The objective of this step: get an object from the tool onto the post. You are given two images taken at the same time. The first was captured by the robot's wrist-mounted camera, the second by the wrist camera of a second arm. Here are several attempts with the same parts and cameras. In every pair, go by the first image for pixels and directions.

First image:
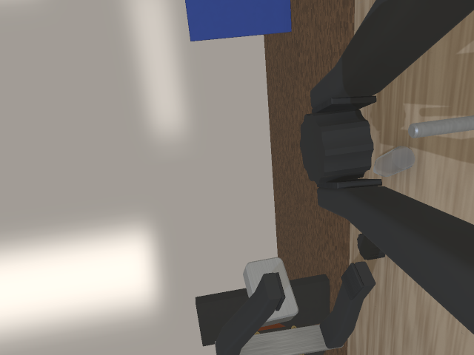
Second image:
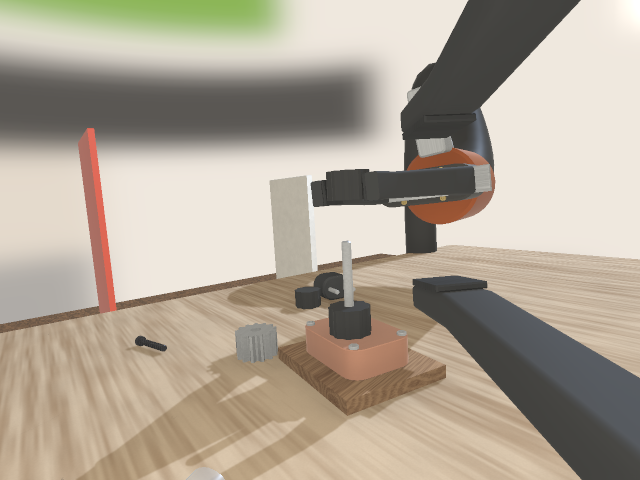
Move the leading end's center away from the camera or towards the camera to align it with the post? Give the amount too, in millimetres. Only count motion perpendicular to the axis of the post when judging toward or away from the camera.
2.9 mm away

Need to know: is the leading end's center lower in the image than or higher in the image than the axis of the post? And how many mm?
1.7 mm lower

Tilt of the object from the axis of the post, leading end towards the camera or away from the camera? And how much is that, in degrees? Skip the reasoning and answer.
0 degrees

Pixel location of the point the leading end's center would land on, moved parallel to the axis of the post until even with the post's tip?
(416, 134)

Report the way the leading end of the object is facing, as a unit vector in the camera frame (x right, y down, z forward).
[0.98, -0.14, 0.11]

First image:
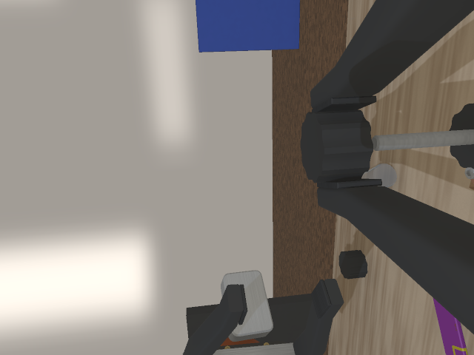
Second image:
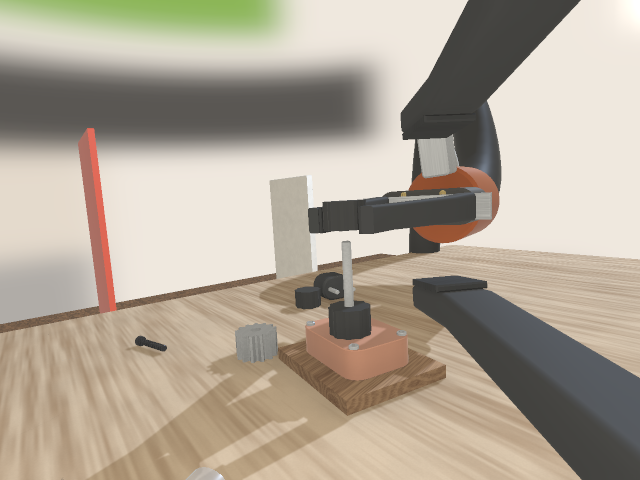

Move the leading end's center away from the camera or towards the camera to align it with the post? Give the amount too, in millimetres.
0.0 mm

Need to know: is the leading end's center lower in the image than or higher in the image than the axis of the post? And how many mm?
0.0 mm

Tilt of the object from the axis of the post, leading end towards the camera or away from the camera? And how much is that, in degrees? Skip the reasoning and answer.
0 degrees

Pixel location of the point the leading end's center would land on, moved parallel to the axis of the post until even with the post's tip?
(374, 143)

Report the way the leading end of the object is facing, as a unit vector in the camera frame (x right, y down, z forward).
[0.99, -0.07, 0.11]

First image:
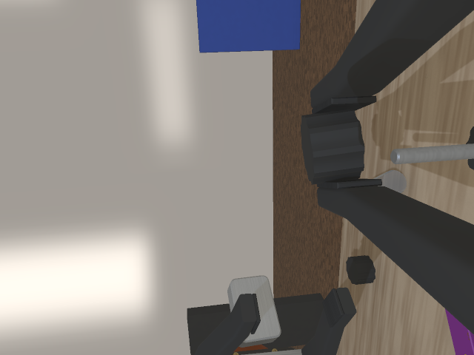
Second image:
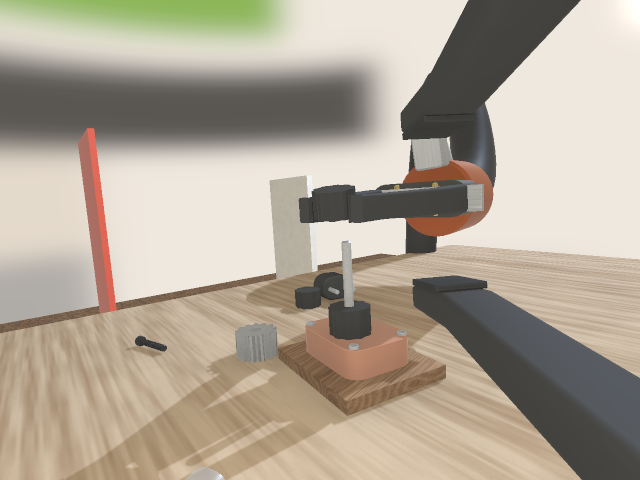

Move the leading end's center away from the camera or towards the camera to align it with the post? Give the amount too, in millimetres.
0.8 mm towards

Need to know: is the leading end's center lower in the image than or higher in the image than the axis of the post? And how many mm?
5.9 mm higher

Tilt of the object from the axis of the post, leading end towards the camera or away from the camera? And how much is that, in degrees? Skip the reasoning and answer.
10 degrees towards

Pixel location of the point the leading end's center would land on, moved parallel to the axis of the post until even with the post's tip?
(391, 140)

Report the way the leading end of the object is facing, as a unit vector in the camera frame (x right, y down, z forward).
[0.99, -0.14, -0.07]

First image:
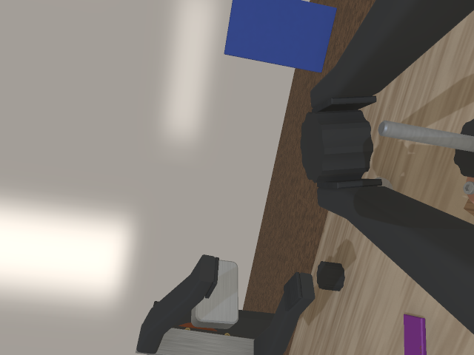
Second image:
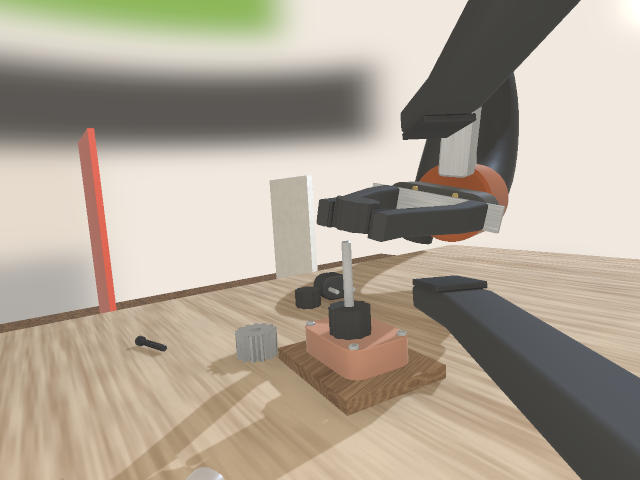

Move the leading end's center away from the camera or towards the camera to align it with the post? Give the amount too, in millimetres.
0.6 mm towards

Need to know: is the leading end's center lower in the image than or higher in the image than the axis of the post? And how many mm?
7.6 mm lower

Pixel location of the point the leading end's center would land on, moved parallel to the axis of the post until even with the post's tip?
(375, 148)

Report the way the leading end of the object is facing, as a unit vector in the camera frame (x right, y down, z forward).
[0.99, -0.07, 0.11]

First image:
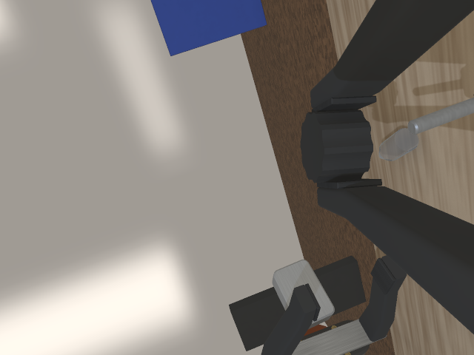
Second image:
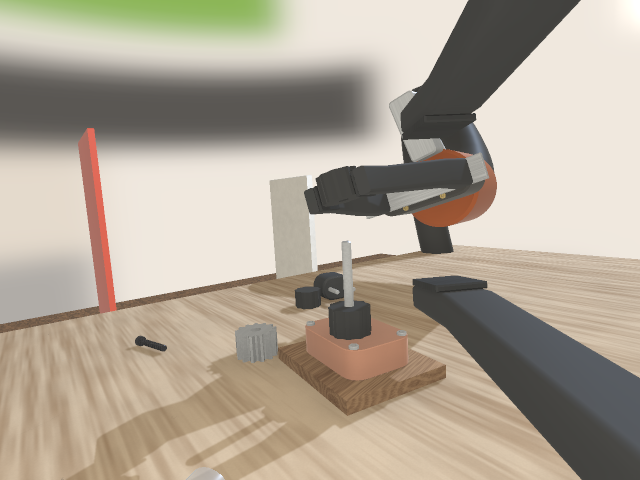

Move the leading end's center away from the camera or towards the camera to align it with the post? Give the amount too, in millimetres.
2.5 mm away

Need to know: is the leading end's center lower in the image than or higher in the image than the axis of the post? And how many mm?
1.6 mm higher

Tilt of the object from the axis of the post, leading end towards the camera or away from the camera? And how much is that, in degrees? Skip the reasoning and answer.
2 degrees away

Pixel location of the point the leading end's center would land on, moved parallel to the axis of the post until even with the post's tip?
(413, 122)

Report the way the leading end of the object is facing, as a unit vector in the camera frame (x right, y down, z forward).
[0.99, -0.07, 0.11]

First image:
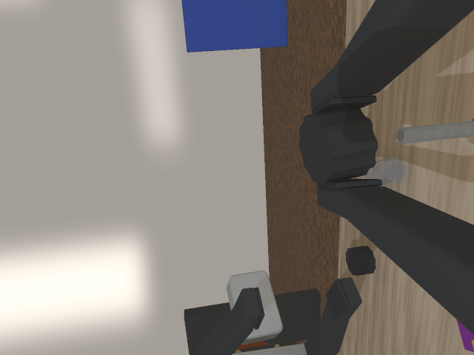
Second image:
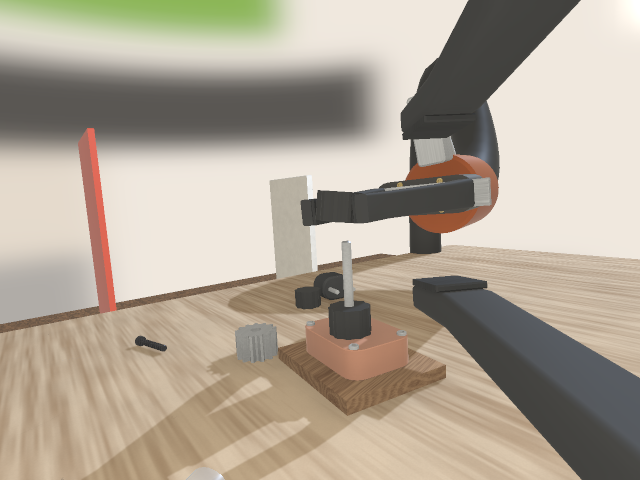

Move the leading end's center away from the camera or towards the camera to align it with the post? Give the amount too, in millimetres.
7.6 mm towards

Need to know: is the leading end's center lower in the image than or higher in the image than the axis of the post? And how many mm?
0.4 mm lower

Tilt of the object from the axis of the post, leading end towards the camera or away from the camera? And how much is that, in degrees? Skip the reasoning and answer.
4 degrees away

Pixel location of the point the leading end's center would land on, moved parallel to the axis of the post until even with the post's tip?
(387, 138)

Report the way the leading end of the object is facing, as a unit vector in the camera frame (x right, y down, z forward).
[0.96, -0.21, 0.20]
